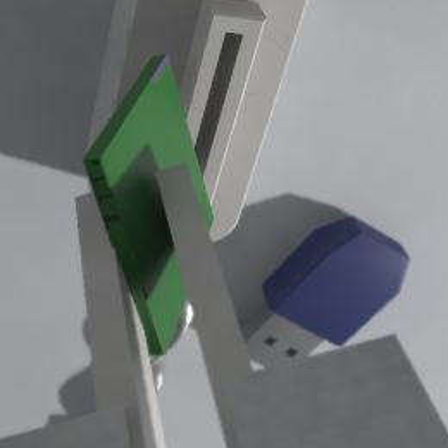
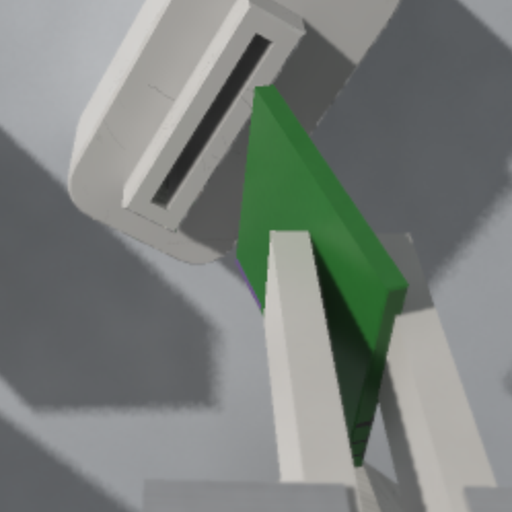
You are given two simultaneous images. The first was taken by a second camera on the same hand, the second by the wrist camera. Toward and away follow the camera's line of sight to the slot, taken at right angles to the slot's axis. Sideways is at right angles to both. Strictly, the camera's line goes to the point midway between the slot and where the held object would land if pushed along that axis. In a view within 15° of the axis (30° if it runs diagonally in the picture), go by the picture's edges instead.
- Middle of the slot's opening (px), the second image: [209, 126]
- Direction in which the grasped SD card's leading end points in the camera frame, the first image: [0.35, -0.47, 0.81]
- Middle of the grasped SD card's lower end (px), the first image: [184, 139]
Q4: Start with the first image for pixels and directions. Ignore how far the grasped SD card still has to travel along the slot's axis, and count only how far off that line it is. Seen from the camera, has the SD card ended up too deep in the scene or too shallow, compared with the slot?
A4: Too shallow
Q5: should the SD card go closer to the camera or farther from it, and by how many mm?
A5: farther from the camera, 2.6 mm
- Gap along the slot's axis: 8.4 mm
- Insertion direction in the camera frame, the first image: [0.02, -0.55, 0.84]
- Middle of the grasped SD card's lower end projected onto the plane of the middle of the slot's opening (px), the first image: [174, 111]
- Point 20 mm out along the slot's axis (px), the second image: [213, 209]
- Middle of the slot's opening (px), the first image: [211, 115]
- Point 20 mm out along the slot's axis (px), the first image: [241, 188]
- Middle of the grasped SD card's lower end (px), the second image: [252, 178]
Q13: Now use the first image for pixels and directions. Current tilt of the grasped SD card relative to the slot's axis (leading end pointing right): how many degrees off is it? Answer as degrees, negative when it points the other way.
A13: 17
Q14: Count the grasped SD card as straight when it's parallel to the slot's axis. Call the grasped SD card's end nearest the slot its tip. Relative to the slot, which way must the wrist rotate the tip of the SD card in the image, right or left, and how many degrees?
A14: Left, 17 degrees
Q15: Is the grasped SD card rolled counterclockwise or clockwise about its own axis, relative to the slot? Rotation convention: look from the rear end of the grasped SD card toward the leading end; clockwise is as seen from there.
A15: Counterclockwise
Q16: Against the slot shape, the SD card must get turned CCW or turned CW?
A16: CW
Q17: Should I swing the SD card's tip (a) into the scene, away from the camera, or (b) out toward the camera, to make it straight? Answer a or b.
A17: b
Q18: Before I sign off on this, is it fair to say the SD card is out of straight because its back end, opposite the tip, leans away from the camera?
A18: No
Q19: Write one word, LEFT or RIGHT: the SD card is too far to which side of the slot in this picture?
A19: LEFT
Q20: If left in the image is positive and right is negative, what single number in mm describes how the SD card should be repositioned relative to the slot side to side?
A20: -4.6 mm
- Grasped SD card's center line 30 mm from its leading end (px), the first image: [130, 252]
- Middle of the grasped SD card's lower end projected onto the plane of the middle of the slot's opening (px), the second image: [248, 145]
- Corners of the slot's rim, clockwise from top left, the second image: [256, 32], [274, 43], [167, 210], [150, 201]
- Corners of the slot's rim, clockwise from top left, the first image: [225, 32], [243, 34], [199, 189], [183, 187]
